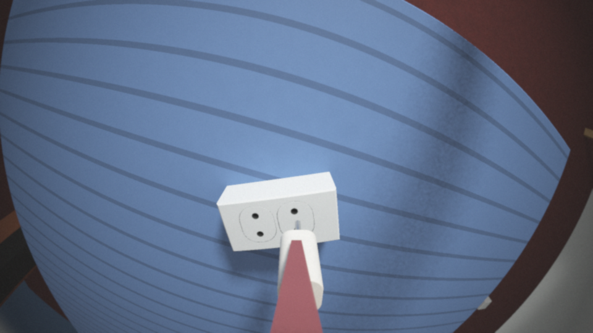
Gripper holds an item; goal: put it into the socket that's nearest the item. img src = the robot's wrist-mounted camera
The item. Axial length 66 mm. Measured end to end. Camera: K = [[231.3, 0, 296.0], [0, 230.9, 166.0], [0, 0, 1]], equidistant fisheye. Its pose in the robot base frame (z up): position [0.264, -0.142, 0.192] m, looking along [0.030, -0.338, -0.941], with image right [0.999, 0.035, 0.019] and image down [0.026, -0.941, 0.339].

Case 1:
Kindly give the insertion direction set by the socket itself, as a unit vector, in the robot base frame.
[0.00, 0.00, -1.00]
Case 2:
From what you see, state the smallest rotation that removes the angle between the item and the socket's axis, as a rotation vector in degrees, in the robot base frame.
[0, 0, 0]
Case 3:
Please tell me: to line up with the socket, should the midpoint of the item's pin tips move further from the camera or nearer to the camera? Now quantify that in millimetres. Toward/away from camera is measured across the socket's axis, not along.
Further, 0.1 mm
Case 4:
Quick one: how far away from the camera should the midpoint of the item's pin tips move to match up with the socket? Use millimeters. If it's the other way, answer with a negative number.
0.1
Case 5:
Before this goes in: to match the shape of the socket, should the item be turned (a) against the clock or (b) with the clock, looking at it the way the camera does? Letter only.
a
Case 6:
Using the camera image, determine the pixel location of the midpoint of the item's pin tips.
(297, 232)
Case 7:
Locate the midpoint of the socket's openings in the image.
(295, 220)
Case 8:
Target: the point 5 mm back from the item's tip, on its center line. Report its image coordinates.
(297, 236)
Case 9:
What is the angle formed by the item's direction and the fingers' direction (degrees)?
2°
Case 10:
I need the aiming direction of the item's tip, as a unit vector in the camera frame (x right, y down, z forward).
[-0.02, -0.33, 0.94]
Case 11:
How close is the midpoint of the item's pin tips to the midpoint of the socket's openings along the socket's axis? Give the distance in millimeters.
16.7 mm
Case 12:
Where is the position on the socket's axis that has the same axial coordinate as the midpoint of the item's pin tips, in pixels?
(296, 232)
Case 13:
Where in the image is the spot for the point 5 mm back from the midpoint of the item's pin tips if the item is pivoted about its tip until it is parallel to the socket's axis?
(297, 236)
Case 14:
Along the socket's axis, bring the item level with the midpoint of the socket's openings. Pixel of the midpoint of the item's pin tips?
(297, 220)
